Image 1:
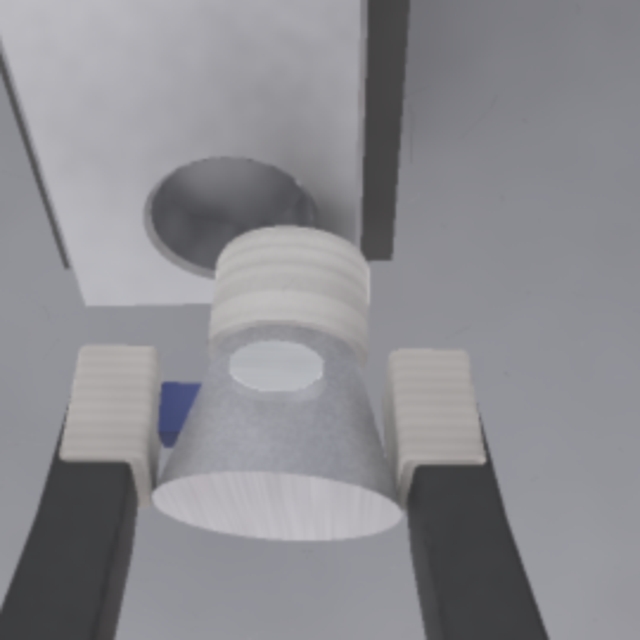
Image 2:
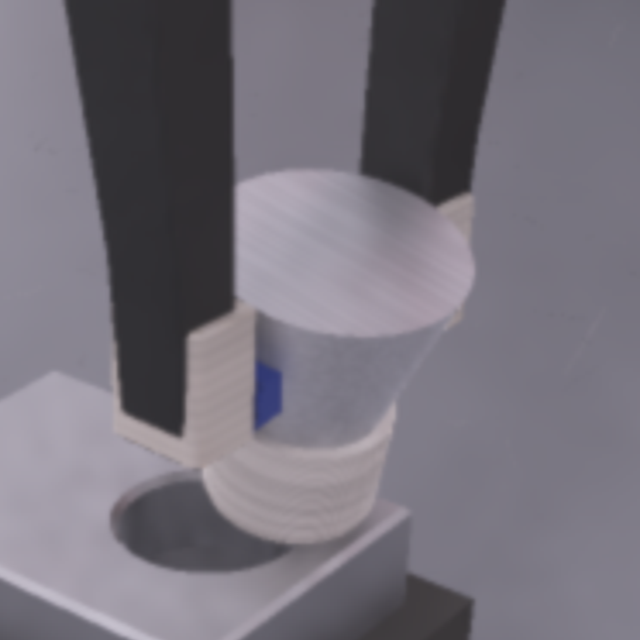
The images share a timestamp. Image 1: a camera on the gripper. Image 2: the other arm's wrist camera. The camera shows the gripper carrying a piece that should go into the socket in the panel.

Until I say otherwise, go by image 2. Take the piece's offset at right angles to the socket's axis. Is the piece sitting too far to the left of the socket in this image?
No
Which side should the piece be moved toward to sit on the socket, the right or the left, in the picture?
left
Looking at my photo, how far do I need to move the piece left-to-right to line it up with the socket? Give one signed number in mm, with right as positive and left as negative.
-9.9 mm
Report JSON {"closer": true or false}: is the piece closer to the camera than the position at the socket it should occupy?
{"closer": false}
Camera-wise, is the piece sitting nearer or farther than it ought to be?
farther
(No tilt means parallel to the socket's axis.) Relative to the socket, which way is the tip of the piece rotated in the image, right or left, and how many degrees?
Left, 7 degrees
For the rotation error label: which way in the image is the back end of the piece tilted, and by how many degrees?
Right, 7°
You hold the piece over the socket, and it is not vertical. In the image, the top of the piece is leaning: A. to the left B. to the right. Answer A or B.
B
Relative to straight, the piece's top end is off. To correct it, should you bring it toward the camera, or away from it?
away
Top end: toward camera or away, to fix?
away
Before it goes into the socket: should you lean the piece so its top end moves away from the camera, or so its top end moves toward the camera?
away
